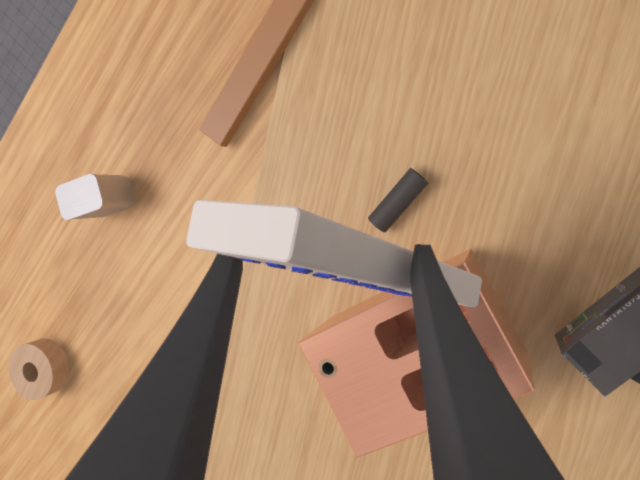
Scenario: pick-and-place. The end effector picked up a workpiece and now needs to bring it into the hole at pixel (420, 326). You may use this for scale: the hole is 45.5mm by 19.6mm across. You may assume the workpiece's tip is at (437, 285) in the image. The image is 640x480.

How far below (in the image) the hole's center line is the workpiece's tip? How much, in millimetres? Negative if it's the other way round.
-22.4
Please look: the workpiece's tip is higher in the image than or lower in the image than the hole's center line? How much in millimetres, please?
22.4 mm higher
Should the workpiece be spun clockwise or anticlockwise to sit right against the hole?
anticlockwise
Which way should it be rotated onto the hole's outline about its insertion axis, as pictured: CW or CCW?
CCW
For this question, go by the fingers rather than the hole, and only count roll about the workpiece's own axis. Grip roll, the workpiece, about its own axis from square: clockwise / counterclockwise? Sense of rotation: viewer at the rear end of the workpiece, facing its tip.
Clockwise
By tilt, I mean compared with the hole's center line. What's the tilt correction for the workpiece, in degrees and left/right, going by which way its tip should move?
18° left
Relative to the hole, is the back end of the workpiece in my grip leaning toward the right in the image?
No
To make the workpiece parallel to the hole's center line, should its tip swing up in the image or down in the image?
Up
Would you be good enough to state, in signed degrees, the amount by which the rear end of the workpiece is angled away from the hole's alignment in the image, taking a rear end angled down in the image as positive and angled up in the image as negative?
-15°
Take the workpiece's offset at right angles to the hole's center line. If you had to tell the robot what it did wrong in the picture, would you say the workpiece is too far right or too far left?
I'd say it's too far right.
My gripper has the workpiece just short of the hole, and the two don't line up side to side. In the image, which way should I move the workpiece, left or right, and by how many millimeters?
Left, 8.8 mm
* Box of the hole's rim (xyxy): [370, 288, 473, 362]
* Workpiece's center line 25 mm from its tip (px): (413, 278)
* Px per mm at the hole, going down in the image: 2.0
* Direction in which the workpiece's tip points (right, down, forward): [0.59, 0.18, 0.79]
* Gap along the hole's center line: 9.7 mm
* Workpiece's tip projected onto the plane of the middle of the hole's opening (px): (440, 282)
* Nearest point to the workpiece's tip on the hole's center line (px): (417, 331)
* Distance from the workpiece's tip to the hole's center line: 24.1 mm
